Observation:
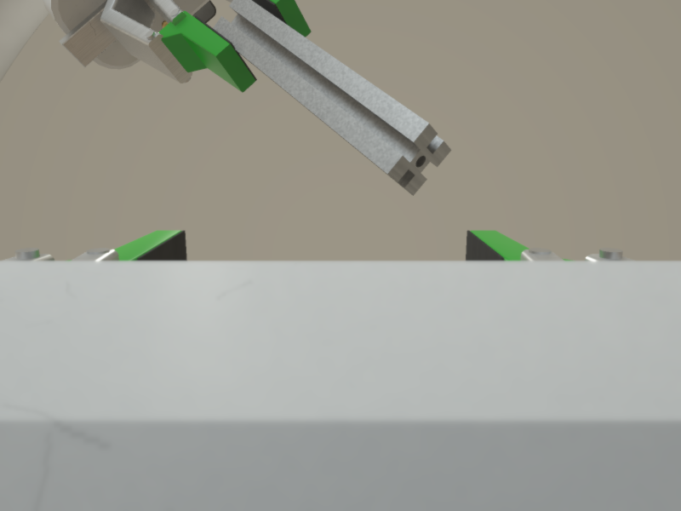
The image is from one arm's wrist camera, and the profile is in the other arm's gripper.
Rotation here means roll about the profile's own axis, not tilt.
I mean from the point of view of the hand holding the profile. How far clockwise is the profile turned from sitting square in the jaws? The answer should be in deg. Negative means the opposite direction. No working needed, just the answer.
14

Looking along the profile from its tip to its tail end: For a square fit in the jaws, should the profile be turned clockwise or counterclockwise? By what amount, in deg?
Clockwise, 14°
